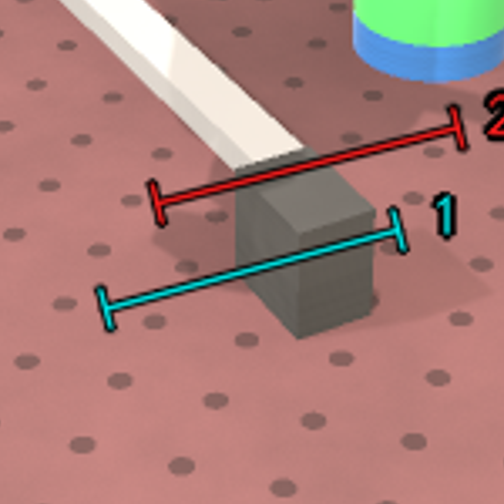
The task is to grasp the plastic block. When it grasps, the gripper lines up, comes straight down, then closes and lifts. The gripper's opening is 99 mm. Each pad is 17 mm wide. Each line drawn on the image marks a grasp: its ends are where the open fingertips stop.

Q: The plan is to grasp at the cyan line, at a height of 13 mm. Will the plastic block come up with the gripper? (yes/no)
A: yes
